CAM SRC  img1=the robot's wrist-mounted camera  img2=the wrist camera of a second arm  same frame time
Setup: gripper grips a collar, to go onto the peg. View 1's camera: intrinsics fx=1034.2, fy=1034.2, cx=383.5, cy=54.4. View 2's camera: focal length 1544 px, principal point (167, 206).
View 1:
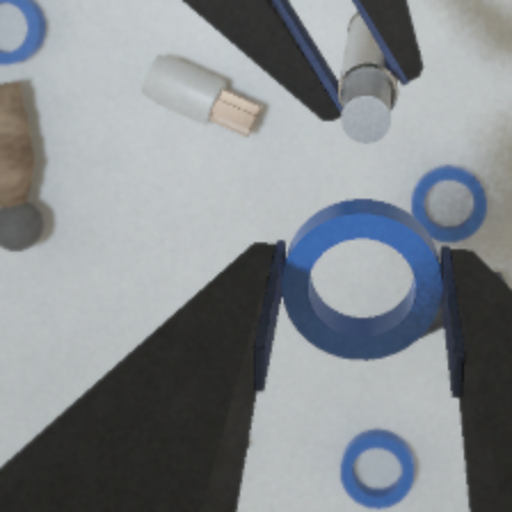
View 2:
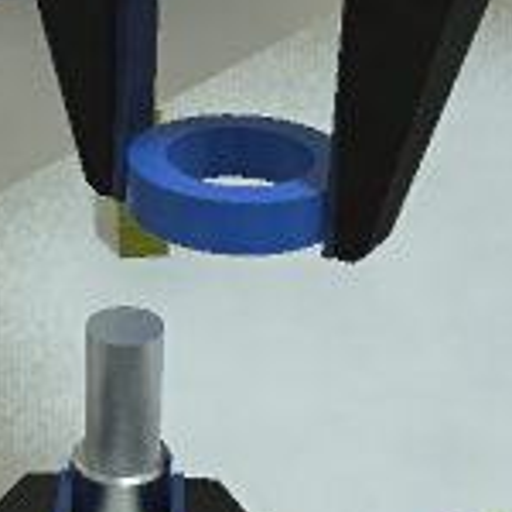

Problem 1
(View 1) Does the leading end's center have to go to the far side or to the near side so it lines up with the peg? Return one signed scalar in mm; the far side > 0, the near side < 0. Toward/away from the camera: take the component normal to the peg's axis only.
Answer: -25.9
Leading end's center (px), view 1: (362, 270)
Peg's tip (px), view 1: (366, 119)
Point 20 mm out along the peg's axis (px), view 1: (363, 160)
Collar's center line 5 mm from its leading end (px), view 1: (362, 283)
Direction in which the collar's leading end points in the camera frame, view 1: [0.00, -0.25, 0.97]
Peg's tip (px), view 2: (125, 325)
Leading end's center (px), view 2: (237, 207)
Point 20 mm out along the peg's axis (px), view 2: (129, 153)
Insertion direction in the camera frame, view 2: [-0.03, 0.91, 0.42]
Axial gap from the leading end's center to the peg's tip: 3.8 mm
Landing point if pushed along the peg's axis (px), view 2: (236, 236)
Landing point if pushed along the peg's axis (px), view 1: (363, 260)
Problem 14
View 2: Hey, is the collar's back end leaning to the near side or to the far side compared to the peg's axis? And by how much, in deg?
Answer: 0°
